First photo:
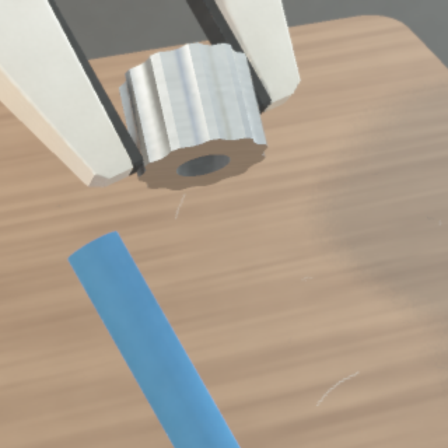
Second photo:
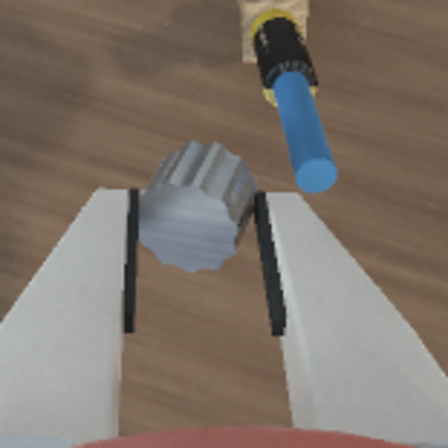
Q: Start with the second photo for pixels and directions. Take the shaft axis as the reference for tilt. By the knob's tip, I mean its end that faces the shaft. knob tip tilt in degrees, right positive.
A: 19

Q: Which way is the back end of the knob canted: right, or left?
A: It's canted left.

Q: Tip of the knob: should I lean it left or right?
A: Left.

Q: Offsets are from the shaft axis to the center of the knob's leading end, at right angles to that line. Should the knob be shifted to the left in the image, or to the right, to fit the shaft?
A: It should be shifted to the right.

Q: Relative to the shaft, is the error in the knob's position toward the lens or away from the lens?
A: Toward the lens

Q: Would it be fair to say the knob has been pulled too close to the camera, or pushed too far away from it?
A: pulled
